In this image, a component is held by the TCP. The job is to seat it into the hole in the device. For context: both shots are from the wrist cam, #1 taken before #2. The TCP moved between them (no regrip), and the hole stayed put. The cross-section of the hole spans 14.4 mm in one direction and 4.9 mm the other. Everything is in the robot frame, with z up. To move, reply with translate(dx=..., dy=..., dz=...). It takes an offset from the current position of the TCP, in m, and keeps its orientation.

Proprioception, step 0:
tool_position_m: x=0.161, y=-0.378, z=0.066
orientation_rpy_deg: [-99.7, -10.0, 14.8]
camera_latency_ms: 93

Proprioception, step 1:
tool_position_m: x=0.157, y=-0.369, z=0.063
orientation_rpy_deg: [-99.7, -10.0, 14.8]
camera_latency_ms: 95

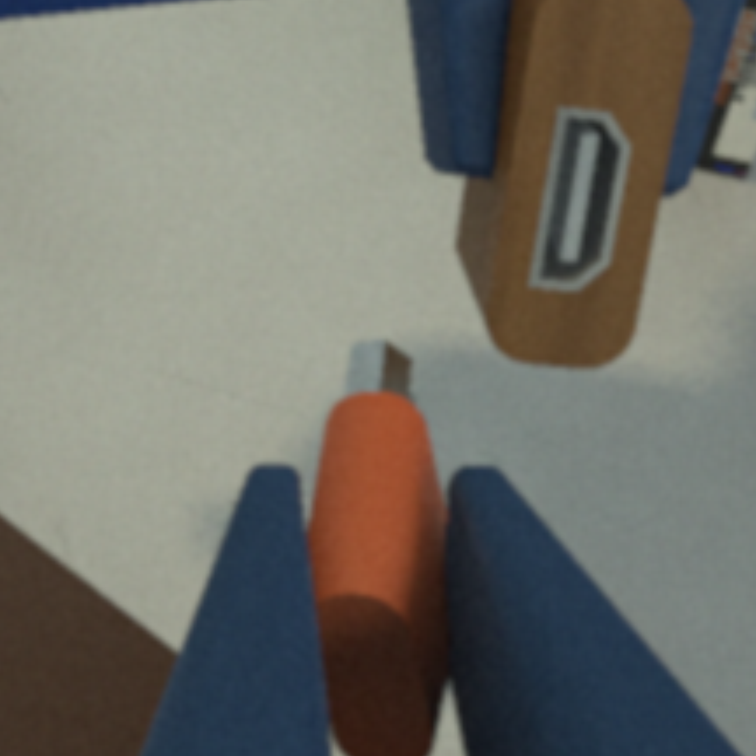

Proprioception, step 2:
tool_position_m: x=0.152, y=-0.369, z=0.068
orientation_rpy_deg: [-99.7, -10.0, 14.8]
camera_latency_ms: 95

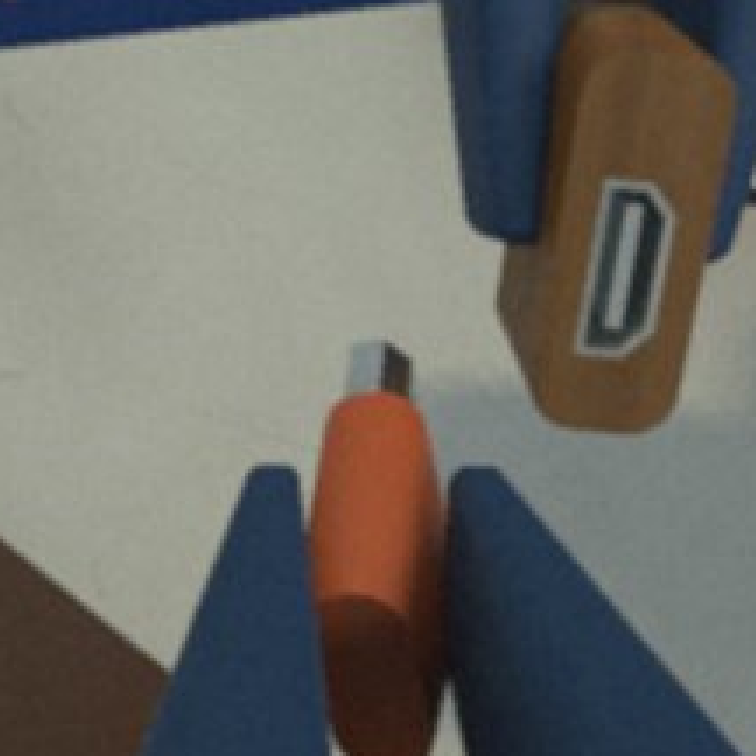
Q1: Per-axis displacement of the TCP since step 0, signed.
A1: x=-0.009, y=0.009, z=0.002
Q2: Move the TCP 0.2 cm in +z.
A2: translate(dx=0.000, dy=0.000, dz=0.002)
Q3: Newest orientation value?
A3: [-99.7, -10.0, 14.8]
